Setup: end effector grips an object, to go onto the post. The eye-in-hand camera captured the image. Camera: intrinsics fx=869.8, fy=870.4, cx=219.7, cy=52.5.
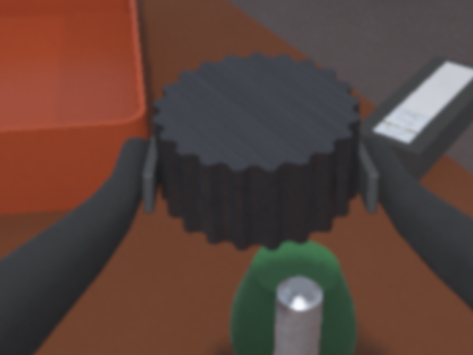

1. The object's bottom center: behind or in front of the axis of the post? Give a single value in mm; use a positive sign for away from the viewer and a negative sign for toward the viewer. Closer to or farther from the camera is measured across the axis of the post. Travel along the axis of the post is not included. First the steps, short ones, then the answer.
Bottom at [258, 181], post at [300, 285]
Gap along the axis ≈ 26.9 mm
Pushed straight on, it lands at [255, 298]
Its miss has a component of 16.0 px toward the viewer
Scale that way ≈ 3.62 px/mm
Offset = 16.0 / 3.62 = 4.4 mm
So: -4.4

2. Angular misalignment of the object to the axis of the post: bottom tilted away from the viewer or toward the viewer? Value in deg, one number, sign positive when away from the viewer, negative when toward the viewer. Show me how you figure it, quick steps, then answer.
If it were straight, the object would be seen about 55° from end-on
It's seen about 51° from end-on
Its top leans 55 - 51 = 4° toward the viewer, so its bottom points away from the viewer
So: 4
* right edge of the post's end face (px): [312, 285]
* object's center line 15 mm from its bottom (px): [256, 111]
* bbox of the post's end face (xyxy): [287, 276, 312, 293]
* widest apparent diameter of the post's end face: 25 px
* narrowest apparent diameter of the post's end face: 17 px
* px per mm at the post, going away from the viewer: 3.5
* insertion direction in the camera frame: [0.00, 0.89, 0.45]
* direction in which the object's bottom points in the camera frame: [0.05, 0.86, 0.51]
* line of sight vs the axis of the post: 48°
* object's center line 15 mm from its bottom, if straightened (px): [260, 108]
